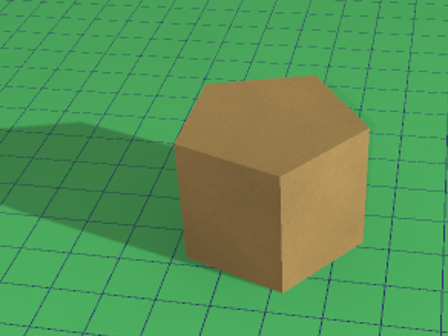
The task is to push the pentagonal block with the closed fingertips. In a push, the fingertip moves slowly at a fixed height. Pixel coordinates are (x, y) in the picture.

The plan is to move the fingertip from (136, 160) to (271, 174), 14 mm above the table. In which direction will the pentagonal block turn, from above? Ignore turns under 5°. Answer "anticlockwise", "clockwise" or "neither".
clockwise
